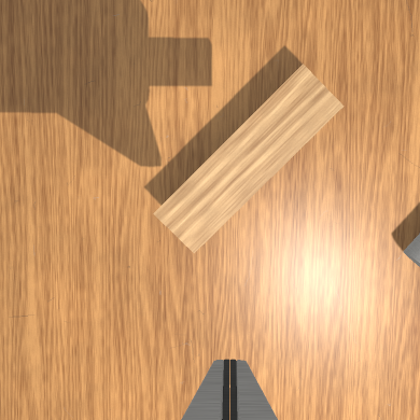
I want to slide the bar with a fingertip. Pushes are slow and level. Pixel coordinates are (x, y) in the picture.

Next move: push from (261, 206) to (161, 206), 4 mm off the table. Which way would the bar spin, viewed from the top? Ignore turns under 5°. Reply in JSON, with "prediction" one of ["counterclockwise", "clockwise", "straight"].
{"prediction": "clockwise"}
